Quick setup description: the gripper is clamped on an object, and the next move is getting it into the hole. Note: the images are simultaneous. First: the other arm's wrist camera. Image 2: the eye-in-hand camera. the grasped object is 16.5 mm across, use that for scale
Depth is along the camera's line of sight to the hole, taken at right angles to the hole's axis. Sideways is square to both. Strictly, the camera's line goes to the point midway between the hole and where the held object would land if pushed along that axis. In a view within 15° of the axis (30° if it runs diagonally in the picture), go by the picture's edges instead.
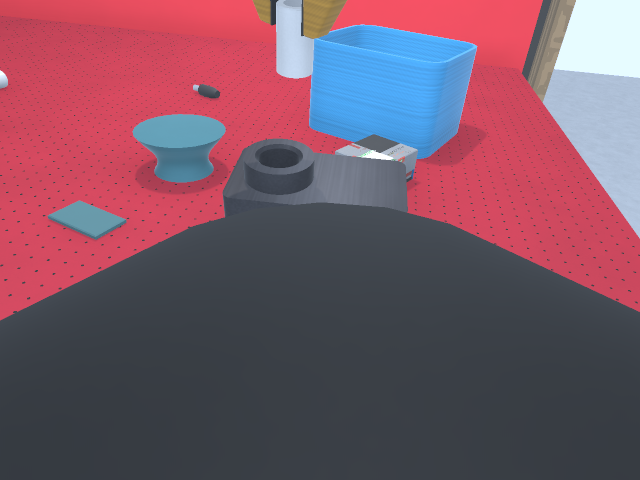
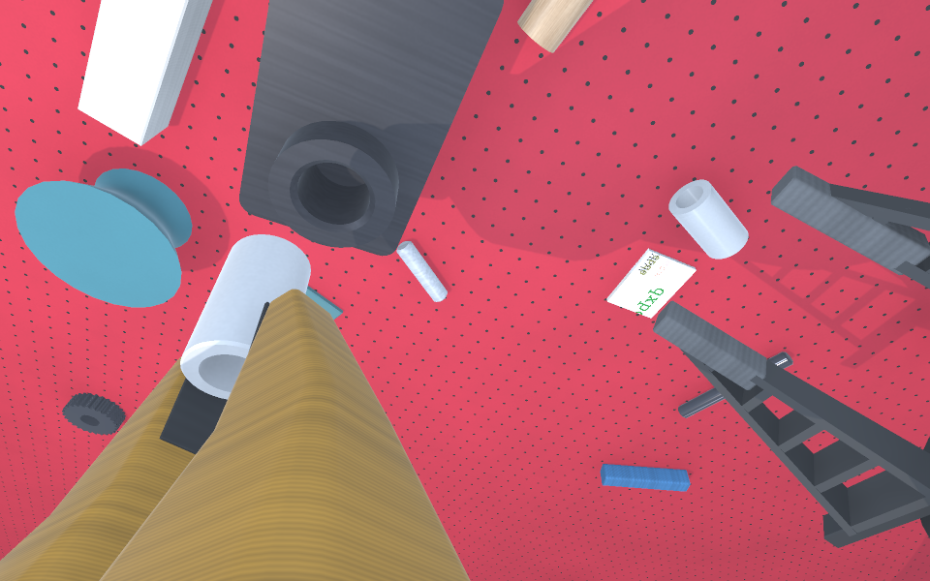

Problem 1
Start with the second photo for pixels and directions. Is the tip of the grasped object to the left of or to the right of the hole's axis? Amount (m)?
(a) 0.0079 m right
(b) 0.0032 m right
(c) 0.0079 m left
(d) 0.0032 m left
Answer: c
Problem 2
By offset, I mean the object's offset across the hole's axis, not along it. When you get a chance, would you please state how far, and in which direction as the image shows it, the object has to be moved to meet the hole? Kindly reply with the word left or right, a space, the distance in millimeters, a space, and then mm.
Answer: right 7.9 mm
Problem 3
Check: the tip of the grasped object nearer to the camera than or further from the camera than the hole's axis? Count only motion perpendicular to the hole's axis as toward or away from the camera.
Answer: Nearer
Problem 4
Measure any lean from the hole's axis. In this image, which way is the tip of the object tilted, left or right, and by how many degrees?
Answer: Left, 2.5 degrees
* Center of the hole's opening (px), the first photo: (279, 155)
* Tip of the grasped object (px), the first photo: (294, 70)
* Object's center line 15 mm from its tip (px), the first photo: (295, 36)
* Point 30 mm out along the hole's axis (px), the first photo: (278, 97)
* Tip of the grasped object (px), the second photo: (270, 265)
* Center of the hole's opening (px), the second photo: (332, 198)
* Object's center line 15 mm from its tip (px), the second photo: (252, 316)
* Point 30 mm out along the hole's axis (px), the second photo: (310, 265)
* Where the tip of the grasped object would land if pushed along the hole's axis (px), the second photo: (311, 171)
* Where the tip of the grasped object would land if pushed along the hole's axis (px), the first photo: (293, 149)
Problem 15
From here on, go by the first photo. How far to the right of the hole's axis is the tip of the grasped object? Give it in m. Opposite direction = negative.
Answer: 0.0072
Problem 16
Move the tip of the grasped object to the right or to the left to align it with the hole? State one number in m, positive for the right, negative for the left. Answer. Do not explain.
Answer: -0.0072
